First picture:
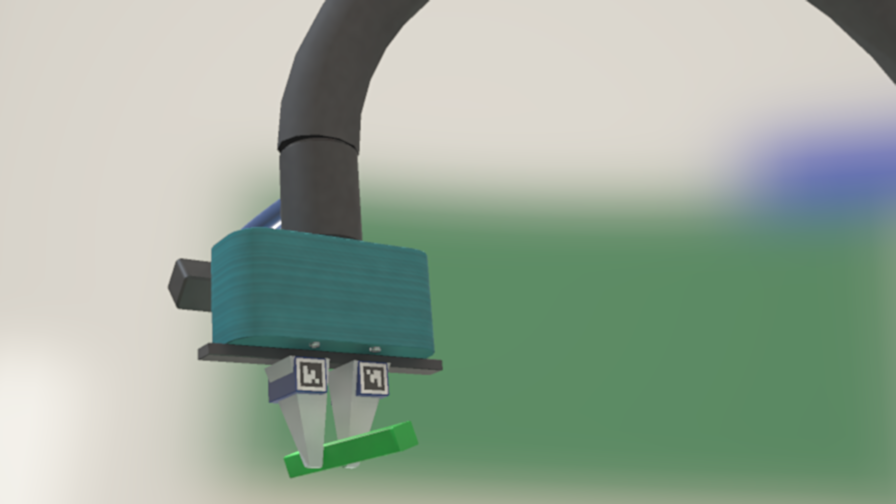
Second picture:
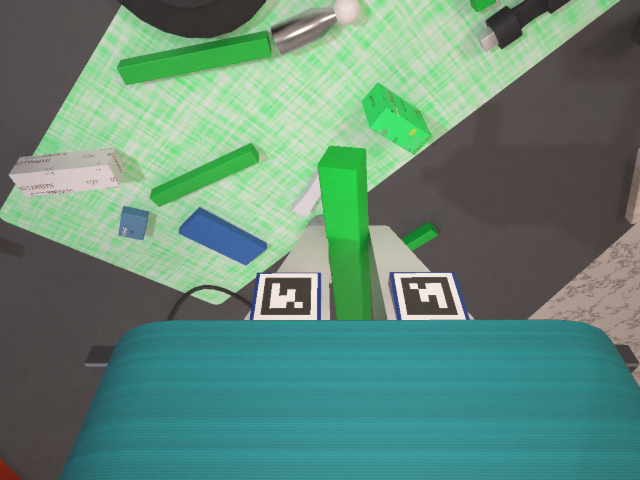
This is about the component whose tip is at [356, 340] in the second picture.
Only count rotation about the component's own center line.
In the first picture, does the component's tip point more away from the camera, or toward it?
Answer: toward

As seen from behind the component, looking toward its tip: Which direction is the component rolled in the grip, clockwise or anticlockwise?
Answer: clockwise

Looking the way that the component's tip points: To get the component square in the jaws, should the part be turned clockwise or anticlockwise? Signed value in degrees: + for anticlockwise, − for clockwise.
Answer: 19

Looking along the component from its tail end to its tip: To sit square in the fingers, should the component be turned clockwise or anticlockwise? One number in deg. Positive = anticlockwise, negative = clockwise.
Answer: 19
